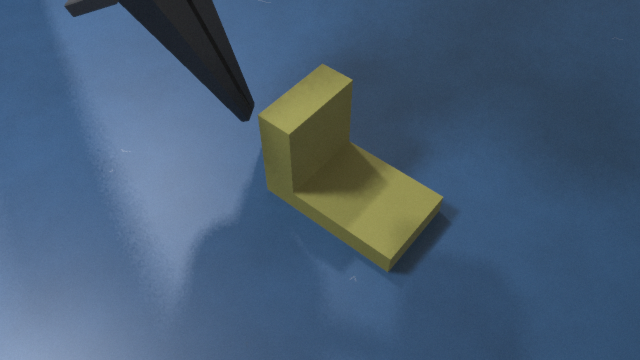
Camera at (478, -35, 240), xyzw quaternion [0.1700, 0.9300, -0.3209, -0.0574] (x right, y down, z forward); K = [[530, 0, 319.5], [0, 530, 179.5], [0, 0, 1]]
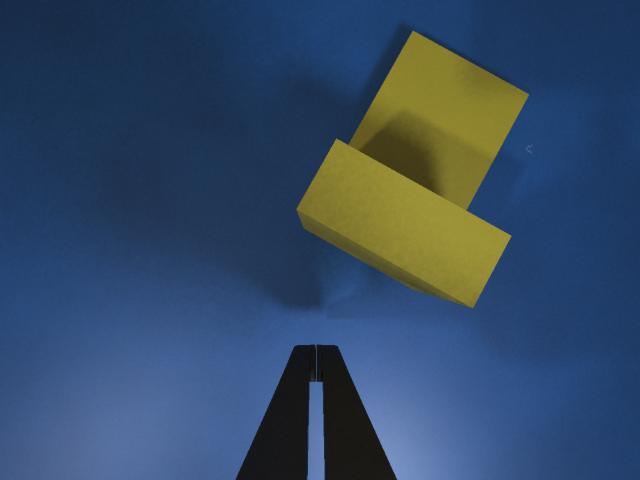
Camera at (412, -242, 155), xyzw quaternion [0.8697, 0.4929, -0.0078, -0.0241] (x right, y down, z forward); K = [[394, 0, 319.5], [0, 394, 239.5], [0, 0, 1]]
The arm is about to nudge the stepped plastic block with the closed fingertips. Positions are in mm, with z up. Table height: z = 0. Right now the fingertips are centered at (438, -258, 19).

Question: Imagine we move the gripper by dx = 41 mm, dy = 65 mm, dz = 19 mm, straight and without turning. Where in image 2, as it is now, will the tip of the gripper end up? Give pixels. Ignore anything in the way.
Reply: (577, 370)

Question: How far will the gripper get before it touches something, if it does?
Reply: All the way

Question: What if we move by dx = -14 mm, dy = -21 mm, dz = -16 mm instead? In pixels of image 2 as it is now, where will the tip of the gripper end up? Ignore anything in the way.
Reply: (250, 336)

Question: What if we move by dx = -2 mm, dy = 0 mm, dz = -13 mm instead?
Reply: (313, 337)

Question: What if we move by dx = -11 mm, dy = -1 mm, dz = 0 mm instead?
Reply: (298, 322)
